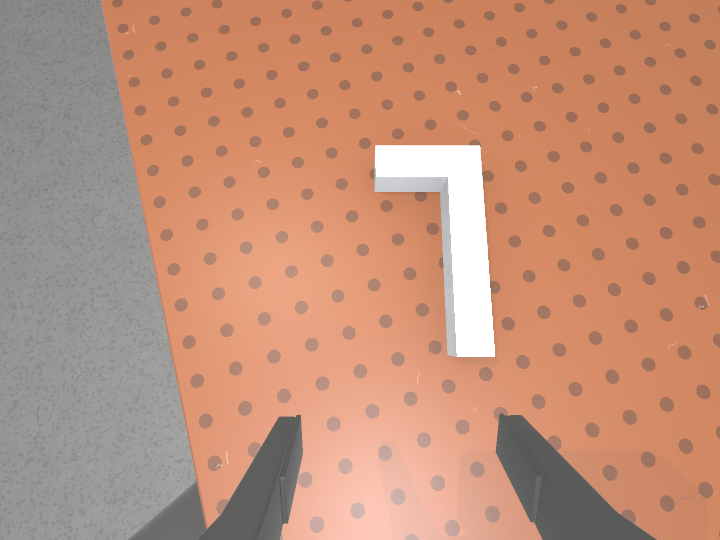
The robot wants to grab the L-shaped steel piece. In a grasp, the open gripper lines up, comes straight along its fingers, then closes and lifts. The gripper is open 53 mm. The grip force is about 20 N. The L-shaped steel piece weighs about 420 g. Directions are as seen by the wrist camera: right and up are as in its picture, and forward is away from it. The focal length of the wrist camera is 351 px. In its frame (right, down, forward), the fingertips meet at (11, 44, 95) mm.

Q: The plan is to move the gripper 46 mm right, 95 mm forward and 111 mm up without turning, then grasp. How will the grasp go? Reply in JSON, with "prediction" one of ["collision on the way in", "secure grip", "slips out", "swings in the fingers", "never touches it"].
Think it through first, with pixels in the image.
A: Open fingertips: (415, 147) and (512, 146)
Their height above the table: 20 mm
Way in: a finger hits the L-shaped steel piece at (414, 158).
Answer: {"prediction": "collision on the way in"}

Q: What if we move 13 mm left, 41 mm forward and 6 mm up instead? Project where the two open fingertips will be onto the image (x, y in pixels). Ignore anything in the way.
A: (287, 368) and (423, 367)
